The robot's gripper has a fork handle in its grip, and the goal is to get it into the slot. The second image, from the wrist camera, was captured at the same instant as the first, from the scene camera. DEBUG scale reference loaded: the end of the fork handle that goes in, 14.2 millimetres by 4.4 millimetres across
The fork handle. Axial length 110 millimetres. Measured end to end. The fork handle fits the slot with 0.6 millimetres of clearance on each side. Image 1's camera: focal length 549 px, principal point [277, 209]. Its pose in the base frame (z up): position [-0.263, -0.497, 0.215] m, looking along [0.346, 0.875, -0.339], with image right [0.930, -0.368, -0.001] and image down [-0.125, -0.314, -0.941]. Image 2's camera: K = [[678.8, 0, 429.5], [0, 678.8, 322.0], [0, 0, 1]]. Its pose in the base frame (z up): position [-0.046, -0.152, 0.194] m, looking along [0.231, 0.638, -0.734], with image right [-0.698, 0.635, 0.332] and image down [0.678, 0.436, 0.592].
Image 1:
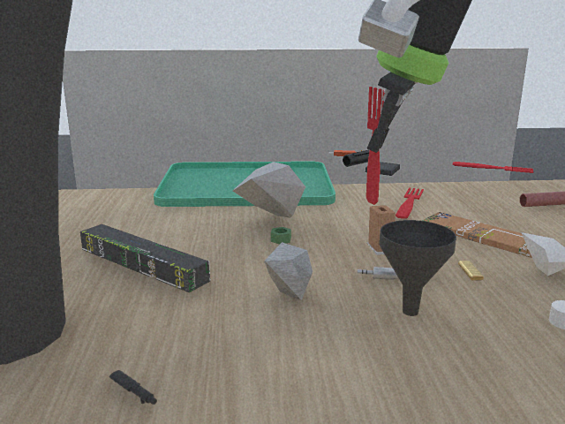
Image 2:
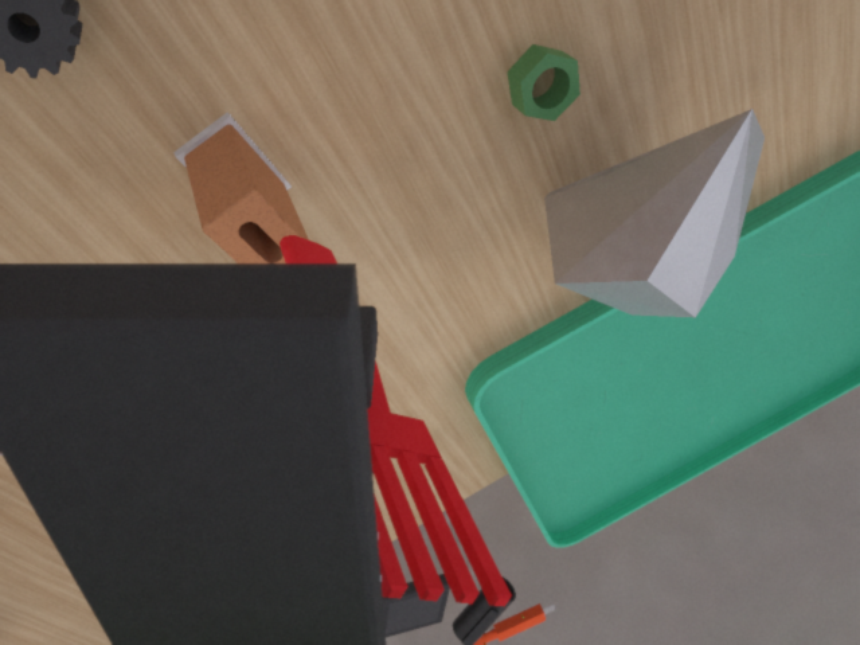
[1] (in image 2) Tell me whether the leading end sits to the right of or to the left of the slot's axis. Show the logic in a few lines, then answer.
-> Leading end at [304, 243], slot at [261, 243]
Gap along the axis ≈ 5.4 mm
Pushed straight in, it lands at [299, 232]
Its miss has a component of 39.2 px right
Scale that way ≈ 3.9 px/mm
Offset = 39.2 / 3.9 = 10.1 mm
Answer: right
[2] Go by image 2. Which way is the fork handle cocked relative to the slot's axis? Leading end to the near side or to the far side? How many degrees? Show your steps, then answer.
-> Leading end at [304, 243]
50 mm back along its center line: [346, 345]
If it were straight, that would be at [362, 378]
The difference has a component of 32.5 px to the near side
At about 3.4 px/mm, that's 32.5 / 3.4 = 9.6 mm
Its tail end leans asin(9.6 / 50) = 11° that way, so its leading end points to the far side
Answer: far side, 11°
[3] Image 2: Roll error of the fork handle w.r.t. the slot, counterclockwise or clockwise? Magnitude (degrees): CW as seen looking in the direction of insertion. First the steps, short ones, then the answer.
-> Across its leading end, its midline runs from [288, 238] to [319, 248]
Matched to the slot, that would run from [293, 231] to [314, 255]
So it's rolled about 29° counterclockwise
Answer: counterclockwise, 29°
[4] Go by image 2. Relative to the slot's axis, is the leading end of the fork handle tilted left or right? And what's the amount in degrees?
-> right, 1°
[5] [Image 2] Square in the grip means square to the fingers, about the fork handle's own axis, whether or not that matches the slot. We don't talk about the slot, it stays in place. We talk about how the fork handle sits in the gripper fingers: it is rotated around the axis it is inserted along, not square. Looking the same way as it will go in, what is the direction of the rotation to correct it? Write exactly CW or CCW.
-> CCW
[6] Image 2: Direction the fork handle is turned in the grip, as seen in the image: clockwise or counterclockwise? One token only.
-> clockwise
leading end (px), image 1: [371, 203]
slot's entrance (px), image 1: [382, 209]
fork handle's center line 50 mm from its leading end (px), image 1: [374, 153]
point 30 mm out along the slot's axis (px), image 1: [383, 178]
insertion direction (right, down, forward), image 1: [0.01, 0.96, 0.27]
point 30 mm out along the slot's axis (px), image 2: [287, 315]
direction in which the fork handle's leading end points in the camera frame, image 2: [-0.32, -0.49, 0.81]
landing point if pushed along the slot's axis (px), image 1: [371, 208]
